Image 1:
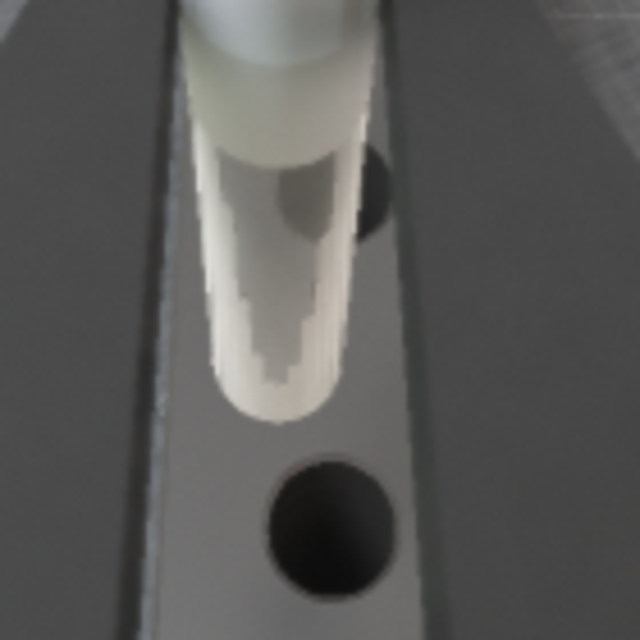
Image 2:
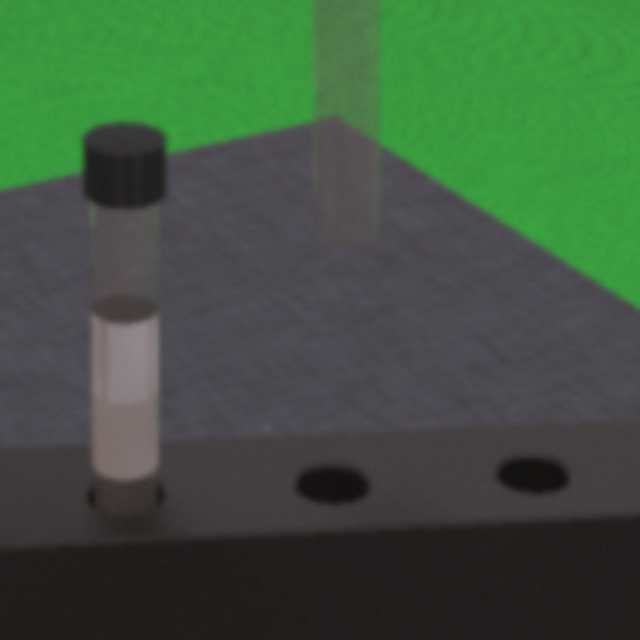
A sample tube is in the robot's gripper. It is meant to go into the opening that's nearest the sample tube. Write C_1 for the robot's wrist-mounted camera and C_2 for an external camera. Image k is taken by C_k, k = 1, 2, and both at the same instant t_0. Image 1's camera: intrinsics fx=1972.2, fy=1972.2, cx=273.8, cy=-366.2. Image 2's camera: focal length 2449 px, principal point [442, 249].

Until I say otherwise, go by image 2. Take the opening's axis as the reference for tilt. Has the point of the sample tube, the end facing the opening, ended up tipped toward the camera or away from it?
Away from it
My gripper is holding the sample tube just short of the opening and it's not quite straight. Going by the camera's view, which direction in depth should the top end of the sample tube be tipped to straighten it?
Away from the camera
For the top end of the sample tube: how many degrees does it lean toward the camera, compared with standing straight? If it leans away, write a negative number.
+2°
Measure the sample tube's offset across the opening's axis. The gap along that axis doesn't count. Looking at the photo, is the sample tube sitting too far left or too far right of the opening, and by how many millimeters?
Too far right, 1 mm
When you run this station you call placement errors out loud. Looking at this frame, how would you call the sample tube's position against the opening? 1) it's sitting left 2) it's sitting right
2
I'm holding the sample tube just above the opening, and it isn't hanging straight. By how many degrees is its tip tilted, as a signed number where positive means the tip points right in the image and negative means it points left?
3°
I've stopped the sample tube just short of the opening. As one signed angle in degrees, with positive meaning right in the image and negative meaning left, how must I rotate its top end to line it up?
3°
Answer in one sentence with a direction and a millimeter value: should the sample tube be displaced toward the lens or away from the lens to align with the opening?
It should be displaced 4 mm toward the lens.
